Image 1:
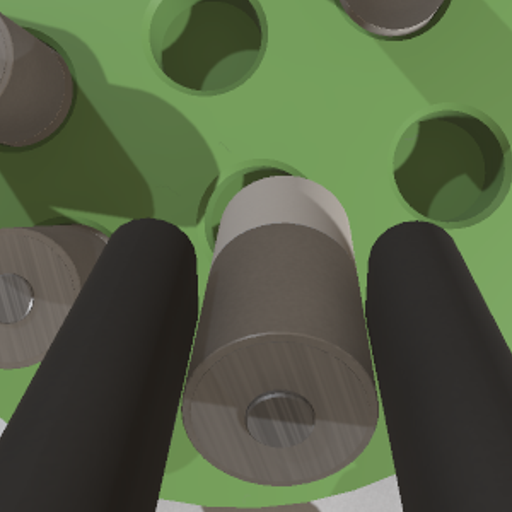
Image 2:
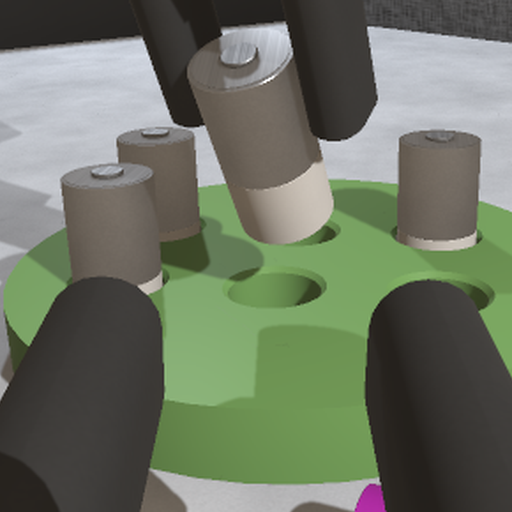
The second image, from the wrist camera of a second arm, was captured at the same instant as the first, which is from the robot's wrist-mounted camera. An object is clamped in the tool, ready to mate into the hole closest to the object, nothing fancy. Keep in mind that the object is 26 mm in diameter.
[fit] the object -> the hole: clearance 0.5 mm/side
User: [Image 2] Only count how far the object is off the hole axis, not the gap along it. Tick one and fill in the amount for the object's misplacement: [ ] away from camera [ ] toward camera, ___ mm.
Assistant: Toward camera, 4 mm

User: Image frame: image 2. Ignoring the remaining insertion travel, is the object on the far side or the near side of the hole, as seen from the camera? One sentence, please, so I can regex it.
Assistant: It is on the near side.

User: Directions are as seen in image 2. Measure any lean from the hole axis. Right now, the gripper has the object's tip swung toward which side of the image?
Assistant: Right

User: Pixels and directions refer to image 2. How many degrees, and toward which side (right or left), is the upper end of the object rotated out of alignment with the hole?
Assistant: 12° to the left

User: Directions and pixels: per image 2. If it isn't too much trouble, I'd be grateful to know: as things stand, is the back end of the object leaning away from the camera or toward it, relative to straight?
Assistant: Toward

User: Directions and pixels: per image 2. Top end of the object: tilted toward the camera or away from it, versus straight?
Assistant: Toward

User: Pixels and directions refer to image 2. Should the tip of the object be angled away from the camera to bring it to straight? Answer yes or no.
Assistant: no

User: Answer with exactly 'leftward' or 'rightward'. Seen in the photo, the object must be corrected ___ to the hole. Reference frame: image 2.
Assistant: leftward

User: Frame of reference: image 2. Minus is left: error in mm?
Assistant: 4 mm

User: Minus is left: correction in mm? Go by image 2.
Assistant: -4 mm
